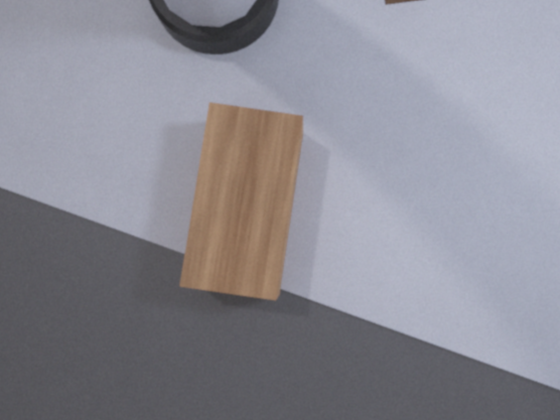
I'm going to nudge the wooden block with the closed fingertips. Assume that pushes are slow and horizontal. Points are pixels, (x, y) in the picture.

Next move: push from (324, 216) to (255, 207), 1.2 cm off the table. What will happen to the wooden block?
It slides along with almost no turn.

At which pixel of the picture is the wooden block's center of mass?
(246, 203)

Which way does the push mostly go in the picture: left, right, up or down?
left
